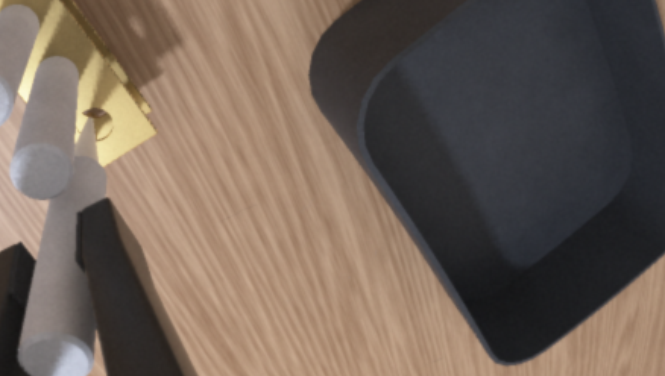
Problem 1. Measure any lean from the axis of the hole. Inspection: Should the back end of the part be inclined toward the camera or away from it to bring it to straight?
The back end should be inclined 2° toward the camera.

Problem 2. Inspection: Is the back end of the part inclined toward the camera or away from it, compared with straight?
The back end is inclined 2° away from the camera.

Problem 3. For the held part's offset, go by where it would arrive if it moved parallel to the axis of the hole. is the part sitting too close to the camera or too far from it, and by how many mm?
too close to the camera, 2.5 mm

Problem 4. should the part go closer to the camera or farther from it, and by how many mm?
farther from the camera, 2.5 mm

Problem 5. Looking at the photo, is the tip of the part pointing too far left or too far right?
It's pointing too far right.

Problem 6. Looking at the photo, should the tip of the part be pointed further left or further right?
It should be pointed further left.

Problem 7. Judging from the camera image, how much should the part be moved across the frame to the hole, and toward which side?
1.7 mm toward the right
